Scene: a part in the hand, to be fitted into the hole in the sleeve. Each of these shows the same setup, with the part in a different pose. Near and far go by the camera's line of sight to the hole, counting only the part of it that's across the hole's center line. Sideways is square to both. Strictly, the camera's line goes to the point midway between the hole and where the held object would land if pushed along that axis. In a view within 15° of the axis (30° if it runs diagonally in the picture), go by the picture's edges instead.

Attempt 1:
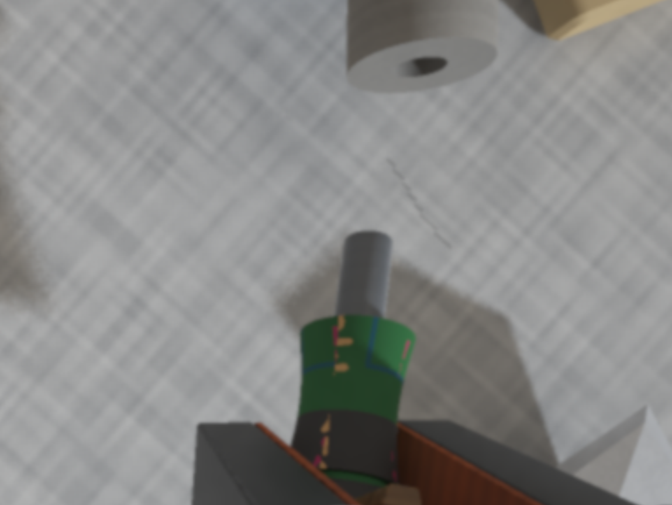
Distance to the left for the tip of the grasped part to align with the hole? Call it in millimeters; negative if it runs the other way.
-5.4

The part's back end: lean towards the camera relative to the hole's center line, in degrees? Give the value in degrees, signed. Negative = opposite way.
16.1
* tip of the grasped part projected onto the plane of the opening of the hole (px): [369, 68]

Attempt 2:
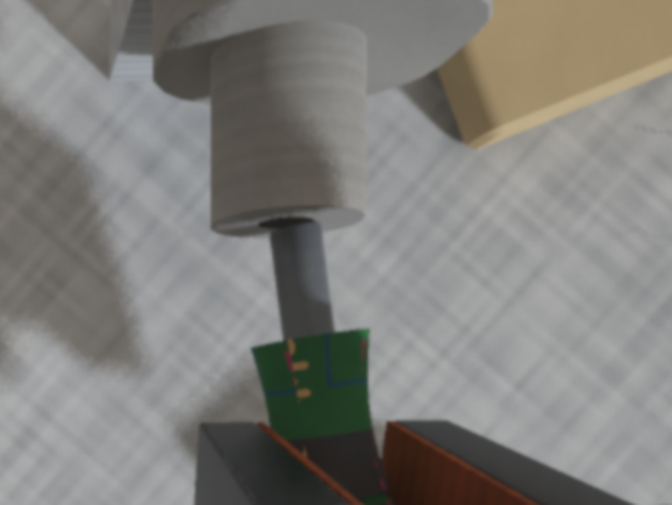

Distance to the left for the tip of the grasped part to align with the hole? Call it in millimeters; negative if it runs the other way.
1.0

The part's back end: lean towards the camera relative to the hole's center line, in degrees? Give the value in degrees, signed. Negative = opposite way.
-2.6

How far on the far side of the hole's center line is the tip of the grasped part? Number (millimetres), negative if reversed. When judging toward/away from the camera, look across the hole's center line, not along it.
1.1
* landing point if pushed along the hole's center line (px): [295, 224]

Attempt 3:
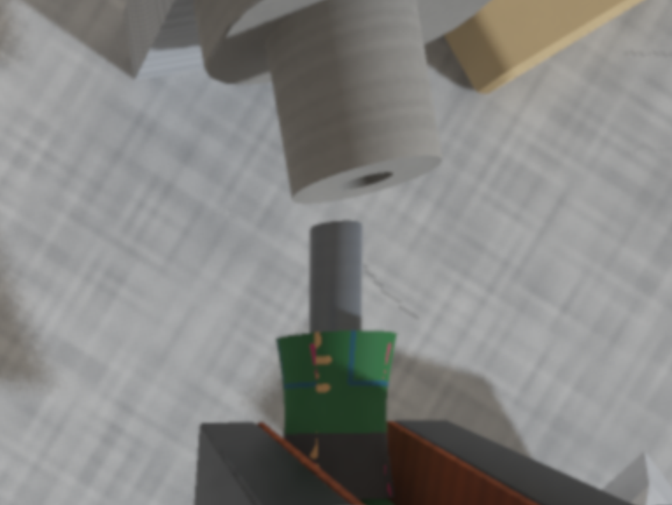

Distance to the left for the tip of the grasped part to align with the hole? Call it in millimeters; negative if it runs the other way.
-3.7

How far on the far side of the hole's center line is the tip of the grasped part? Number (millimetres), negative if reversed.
-5.6
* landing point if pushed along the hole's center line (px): [328, 180]

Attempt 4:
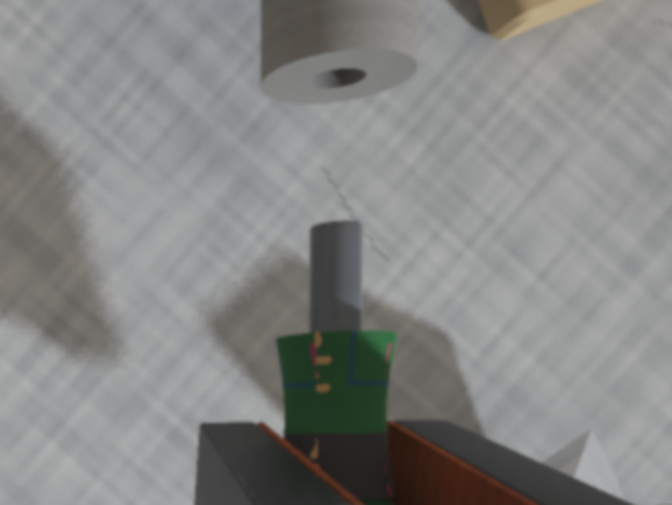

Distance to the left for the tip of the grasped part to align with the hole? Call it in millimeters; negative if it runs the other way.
0.0

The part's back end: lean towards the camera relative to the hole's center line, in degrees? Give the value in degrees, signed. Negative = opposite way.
0.0

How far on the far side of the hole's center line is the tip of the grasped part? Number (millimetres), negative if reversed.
0.0
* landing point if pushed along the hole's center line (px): [337, 78]

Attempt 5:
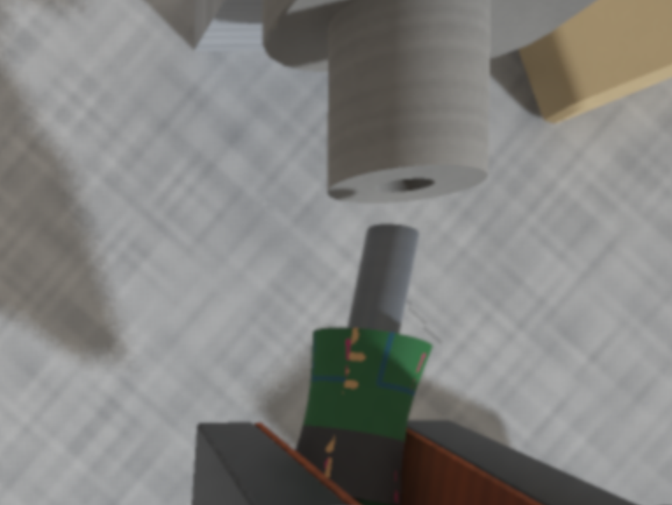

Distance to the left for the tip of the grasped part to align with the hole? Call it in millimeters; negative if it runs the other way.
-1.1

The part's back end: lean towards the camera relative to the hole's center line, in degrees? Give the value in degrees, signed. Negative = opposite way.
4.8
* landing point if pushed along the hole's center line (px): [393, 186]

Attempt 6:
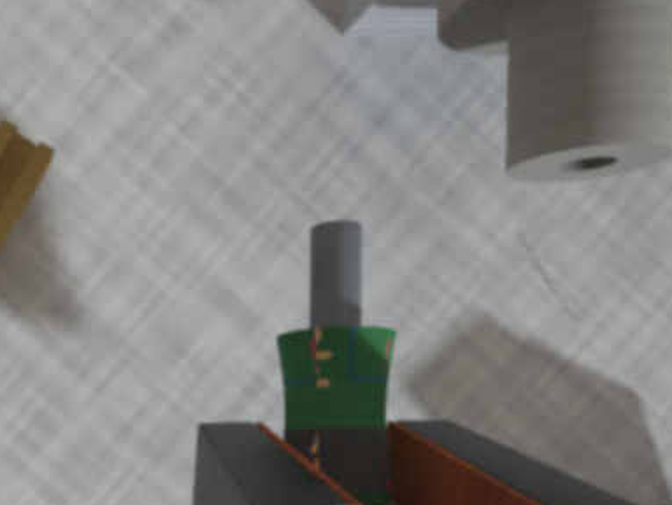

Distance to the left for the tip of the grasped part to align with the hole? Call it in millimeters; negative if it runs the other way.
-24.8

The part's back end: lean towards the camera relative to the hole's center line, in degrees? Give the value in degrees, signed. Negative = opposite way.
3.3

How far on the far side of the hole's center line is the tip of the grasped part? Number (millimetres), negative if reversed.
-14.1
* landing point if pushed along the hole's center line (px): [336, 163]

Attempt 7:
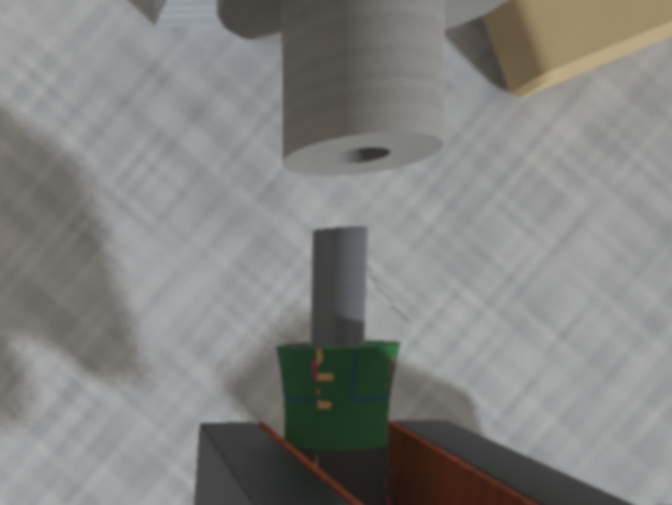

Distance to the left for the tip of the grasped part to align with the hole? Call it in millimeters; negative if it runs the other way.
-2.0

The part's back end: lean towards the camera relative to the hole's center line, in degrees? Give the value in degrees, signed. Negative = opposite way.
-8.6

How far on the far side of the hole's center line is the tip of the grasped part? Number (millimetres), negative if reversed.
-3.4
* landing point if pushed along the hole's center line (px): [340, 149]

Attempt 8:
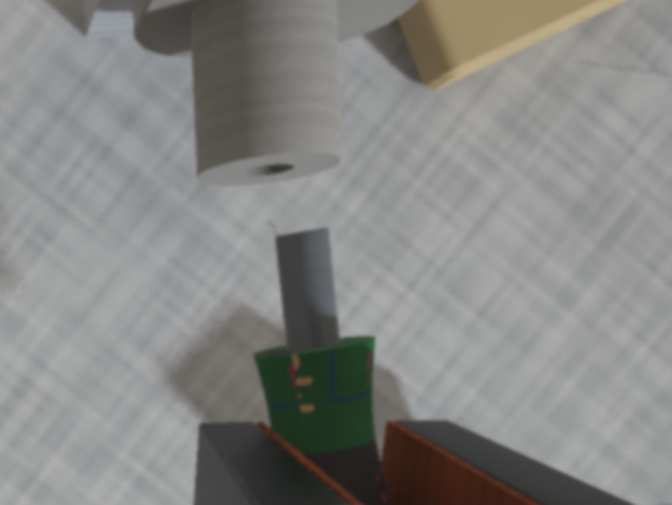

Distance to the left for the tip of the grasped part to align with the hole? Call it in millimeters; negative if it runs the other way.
3.3

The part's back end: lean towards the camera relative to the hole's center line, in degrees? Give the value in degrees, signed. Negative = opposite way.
-6.8

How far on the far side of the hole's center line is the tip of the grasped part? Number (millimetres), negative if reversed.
-10.5
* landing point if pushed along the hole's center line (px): [298, 145]
